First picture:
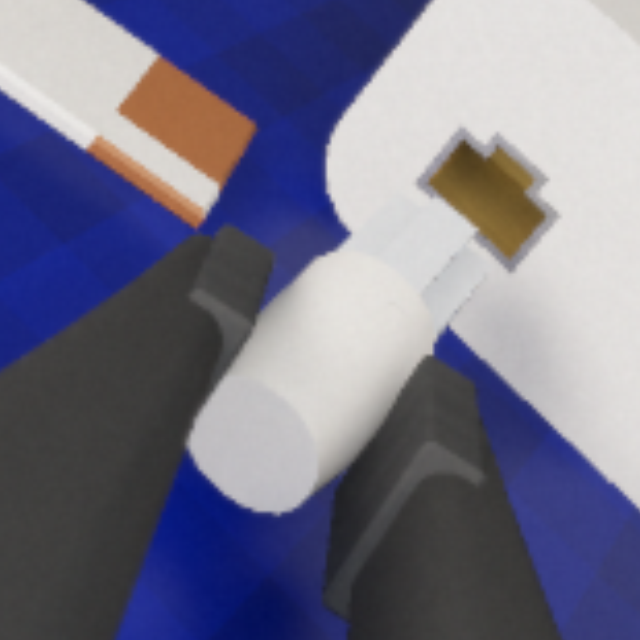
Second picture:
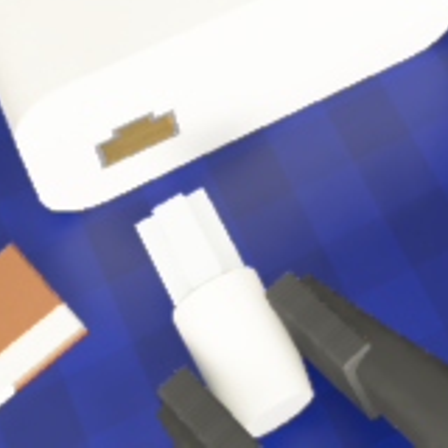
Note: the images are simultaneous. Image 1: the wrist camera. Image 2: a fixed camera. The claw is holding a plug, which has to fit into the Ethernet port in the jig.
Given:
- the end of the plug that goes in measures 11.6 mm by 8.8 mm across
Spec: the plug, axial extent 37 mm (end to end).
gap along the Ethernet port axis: 14.6 mm
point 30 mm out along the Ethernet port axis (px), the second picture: [208, 291]
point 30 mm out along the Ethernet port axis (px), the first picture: [371, 300]
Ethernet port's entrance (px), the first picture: [486, 199]
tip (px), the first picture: [430, 250]

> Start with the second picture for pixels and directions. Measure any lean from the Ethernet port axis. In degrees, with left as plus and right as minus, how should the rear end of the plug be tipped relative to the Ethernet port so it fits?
+2.3°

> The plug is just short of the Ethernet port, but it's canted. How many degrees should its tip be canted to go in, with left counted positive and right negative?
-2.3°
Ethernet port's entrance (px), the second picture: [138, 139]
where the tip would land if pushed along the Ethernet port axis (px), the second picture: [138, 141]
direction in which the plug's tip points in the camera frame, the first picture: [0.41, -0.22, 0.88]
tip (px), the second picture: [171, 212]
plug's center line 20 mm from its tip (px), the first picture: [342, 345]

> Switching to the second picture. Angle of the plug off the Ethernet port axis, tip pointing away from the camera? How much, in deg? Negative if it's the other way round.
-5.2

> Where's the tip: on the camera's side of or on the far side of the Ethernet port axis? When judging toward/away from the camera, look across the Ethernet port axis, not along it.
far side
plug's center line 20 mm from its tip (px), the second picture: [227, 319]
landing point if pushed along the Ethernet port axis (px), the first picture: [482, 204]

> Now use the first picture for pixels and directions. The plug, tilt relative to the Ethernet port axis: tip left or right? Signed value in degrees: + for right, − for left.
1.0
